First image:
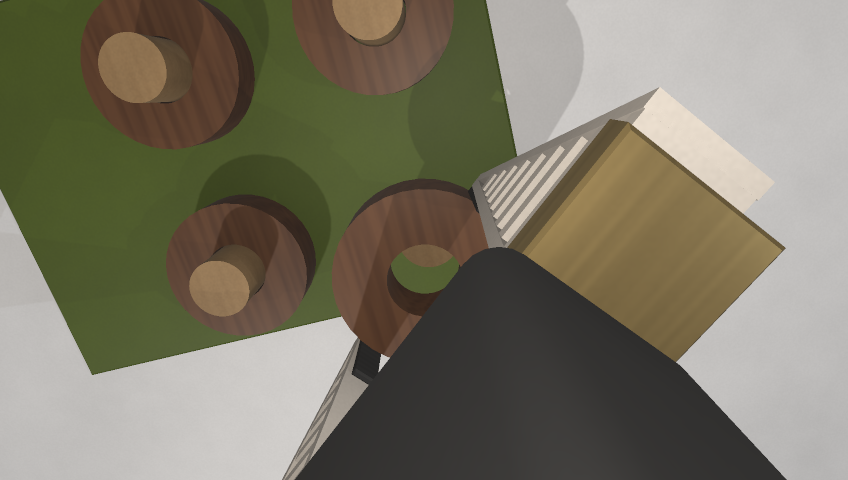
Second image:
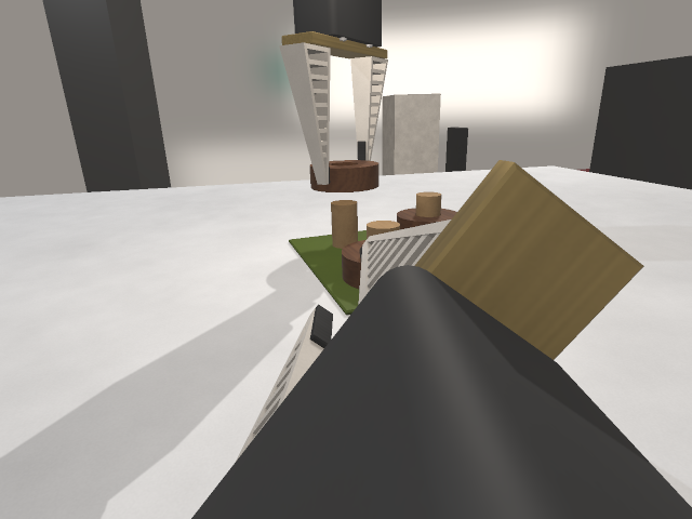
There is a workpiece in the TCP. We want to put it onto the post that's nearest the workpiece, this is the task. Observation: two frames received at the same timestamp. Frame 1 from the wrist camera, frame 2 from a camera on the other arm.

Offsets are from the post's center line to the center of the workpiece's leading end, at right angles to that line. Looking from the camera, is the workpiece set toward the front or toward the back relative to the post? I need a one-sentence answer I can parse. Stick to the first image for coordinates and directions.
It is set toward the back.
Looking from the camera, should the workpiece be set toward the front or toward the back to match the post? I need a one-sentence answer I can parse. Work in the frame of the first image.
It should be set toward the front.
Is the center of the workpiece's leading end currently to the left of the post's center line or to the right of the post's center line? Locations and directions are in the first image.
left
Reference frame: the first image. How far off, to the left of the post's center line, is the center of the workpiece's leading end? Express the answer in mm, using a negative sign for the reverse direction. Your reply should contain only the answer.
1
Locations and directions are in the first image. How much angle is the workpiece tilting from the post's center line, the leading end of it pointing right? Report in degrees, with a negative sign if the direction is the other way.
0.0
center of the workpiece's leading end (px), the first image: (425, 261)
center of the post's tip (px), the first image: (428, 238)
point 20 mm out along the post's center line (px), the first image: (429, 258)
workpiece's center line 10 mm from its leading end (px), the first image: (425, 273)
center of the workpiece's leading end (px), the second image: (344, 186)
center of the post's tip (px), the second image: (344, 202)
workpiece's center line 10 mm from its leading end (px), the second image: (344, 172)
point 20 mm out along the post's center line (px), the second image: (343, 174)
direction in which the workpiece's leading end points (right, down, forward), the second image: [0.03, 0.94, 0.33]
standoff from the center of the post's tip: 11 mm
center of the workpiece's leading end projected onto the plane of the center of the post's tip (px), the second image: (345, 201)
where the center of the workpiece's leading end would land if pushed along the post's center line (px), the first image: (424, 250)
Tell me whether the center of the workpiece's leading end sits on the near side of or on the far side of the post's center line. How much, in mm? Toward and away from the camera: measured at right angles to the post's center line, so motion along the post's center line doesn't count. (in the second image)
4 mm to the far side
